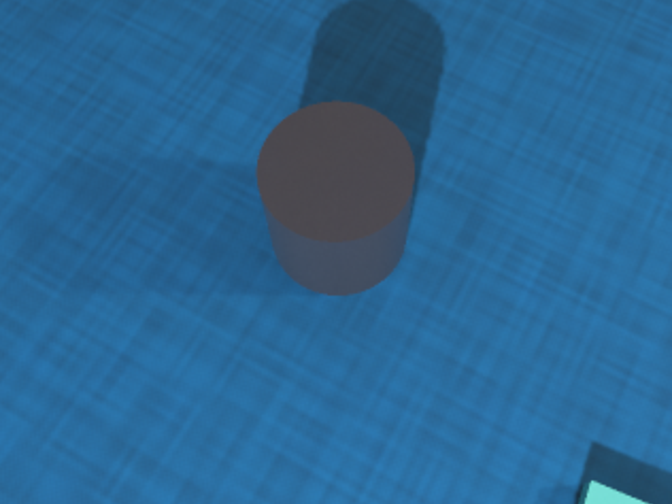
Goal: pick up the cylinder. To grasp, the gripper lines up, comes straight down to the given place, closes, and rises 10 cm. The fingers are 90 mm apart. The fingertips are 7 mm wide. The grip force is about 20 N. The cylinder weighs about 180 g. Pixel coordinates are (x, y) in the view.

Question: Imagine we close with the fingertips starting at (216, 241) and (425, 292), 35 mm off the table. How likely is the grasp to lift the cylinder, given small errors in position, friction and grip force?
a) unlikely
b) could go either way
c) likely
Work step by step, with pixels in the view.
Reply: Way in: clear.
The fingers overlap it by 29 mm from their tips.
They meet a corner or a slope.
That's too steep for friction to hold.
Answer: a
